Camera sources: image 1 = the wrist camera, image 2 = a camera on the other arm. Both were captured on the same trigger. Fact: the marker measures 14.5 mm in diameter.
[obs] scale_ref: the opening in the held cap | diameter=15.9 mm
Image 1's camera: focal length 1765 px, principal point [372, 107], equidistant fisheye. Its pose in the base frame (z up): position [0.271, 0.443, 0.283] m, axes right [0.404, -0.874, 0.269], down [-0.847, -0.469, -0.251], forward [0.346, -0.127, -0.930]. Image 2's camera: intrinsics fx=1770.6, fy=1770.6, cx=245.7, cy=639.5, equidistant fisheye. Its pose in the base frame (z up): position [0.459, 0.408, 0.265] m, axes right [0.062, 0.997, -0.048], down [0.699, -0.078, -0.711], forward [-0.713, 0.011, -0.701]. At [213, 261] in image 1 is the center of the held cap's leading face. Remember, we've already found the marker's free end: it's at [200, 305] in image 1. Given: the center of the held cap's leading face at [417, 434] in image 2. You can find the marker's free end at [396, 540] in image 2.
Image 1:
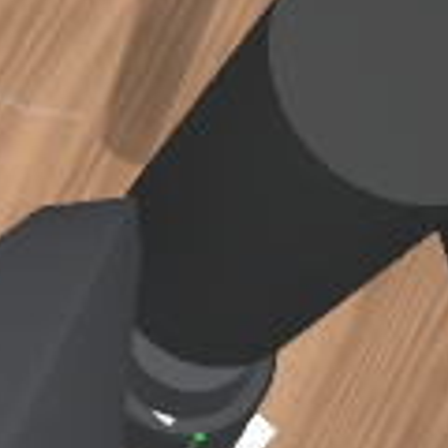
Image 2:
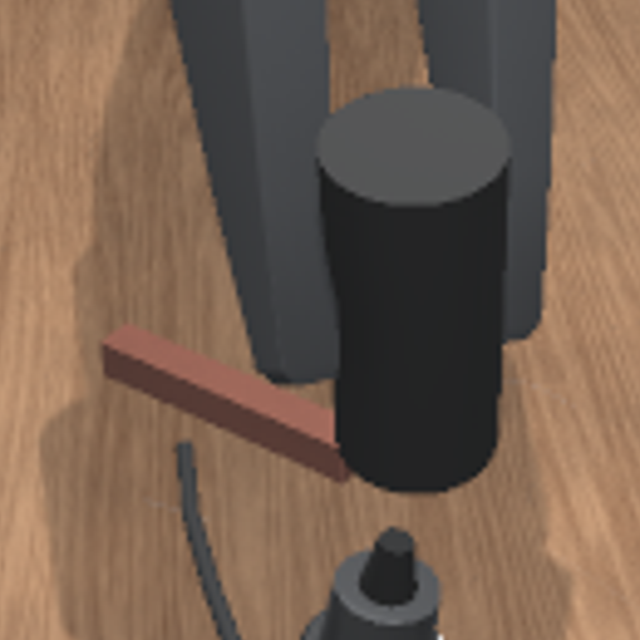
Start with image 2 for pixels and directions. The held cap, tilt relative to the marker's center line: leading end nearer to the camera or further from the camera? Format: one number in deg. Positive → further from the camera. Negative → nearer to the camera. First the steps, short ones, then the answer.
Leading end at [417, 434]
30 mm back along its center line: [414, 232]
If it were straight, that would be at [460, 207]
The difference has a component of 26.4 px nearer to the camera
At about 5.23 px/mm, that's 26.4 / 5.23 = 5.0 mm
Its tail end leans asin(5.0 / 30) = 10° that way, so its leading end points further from the camera
Final answer: 10
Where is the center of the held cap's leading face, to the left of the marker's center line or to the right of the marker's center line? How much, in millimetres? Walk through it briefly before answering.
Leading end at [417, 434], marker at [396, 540]
Gap along the axis ≈ 15.9 mm
Pushed straight on, it lands at [396, 539]
Its miss has a component of 0.1 px to the right
Scale that way ≈ 8.53 px/mm
Offset = 0.1 / 8.53 = 0.0 mm
Final answer: 0.0 mm
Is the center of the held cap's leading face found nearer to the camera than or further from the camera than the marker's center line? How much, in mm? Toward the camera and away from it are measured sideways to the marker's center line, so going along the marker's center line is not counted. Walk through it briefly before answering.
Image 2: leading end at [417, 434], marker at [396, 540]
Image 1: leading end at [213, 261], marker at [200, 305]
Let g be the gap along the axis, d the offset away from image 2's camera, and s the offset to the right in image 2
s ≈ 0.0 mm
In image 2 it looks 12.0 mm out along the axis: 0.74 g + 0.67 d = 12.0
In image 1 it looks 3.8 mm out along the axis: 0.25 g - 0.9 d + 0.37 s = 3.8
Solving: g = 16.0 mm, d = 0.2 mm
Final answer: Further, 0.2 mm
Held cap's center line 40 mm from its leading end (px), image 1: [400, 73]
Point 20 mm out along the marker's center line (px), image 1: [219, 246]
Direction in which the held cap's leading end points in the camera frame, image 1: [-0.37, 0.37, 0.85]
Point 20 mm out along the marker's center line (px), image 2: [422, 407]
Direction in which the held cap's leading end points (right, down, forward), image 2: [0.08, 0.58, 0.81]
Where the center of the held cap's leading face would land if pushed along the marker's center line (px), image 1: [198, 307]
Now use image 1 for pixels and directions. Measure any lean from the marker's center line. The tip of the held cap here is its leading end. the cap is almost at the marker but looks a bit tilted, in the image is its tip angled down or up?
its tip is angled down.
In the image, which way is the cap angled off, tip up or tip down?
Tip down
